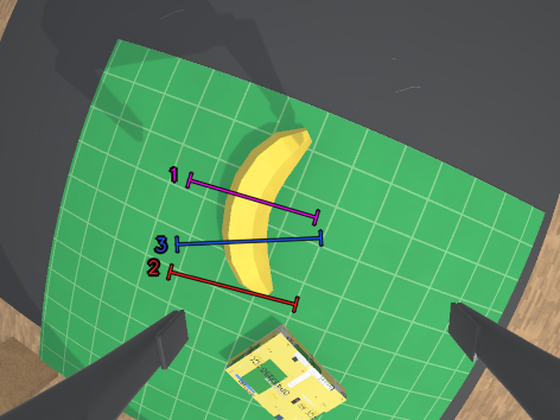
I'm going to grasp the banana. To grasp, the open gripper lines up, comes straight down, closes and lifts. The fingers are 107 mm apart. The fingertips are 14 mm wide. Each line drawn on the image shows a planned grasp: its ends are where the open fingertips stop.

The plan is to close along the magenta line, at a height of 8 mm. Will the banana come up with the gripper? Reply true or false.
true
